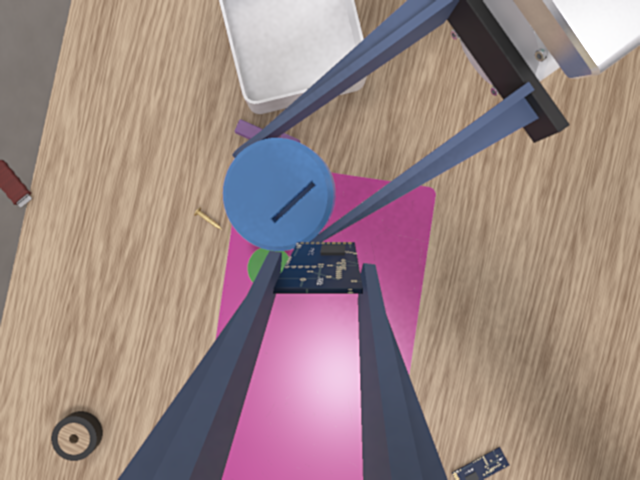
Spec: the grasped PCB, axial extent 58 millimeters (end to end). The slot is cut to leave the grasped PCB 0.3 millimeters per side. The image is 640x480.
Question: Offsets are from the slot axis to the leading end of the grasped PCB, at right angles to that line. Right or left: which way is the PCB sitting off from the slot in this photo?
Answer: right

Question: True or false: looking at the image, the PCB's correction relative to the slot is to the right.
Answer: False

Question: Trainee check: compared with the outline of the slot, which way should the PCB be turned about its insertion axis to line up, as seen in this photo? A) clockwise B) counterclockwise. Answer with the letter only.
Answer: B

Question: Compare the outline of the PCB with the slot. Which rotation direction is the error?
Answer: Clockwise

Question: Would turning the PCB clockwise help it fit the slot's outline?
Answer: No.

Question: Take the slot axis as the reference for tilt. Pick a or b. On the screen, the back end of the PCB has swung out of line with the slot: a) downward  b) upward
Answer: a

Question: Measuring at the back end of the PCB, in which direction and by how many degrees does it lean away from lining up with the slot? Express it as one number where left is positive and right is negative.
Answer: -3°

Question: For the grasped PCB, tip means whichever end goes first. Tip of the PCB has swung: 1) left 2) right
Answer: 1

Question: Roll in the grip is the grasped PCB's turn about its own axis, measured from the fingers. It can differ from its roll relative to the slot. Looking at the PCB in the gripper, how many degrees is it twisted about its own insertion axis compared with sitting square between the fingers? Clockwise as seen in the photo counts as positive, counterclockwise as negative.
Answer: -8°

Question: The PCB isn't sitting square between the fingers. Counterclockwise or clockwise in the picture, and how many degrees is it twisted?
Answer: Counterclockwise, 8°

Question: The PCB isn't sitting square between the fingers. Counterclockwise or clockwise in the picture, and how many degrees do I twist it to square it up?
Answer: Clockwise, 8°

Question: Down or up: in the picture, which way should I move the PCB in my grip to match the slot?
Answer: up
